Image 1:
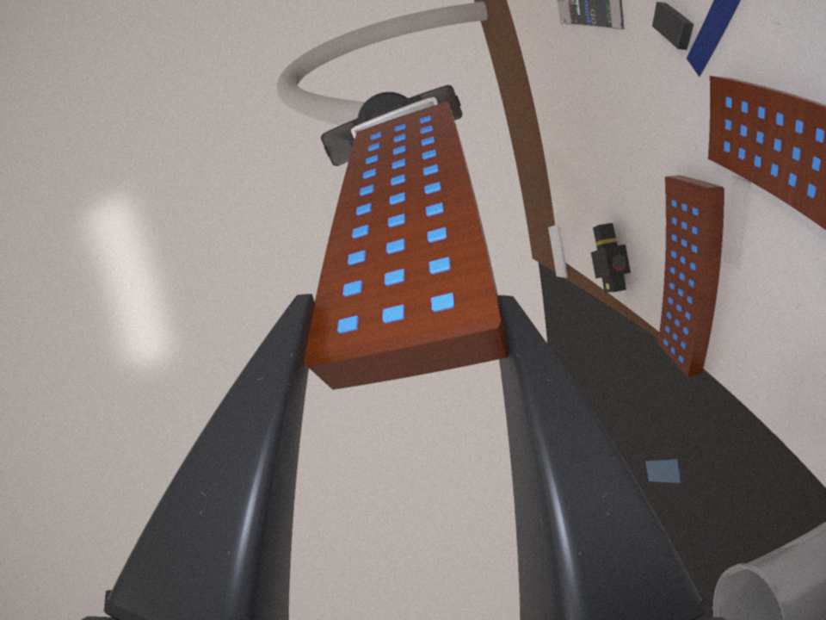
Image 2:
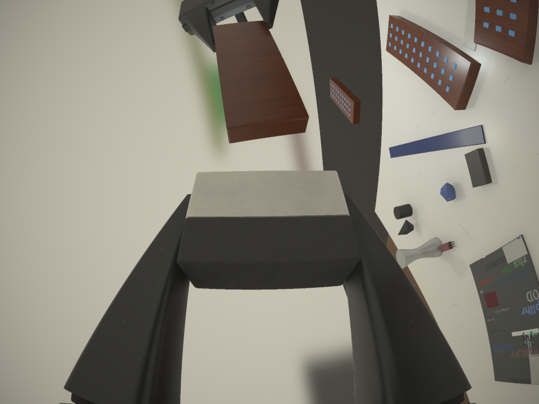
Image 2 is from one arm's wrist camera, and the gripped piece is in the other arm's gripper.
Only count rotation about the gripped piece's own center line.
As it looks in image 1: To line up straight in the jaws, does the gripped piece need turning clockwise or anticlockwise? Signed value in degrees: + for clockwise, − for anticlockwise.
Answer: +20.7
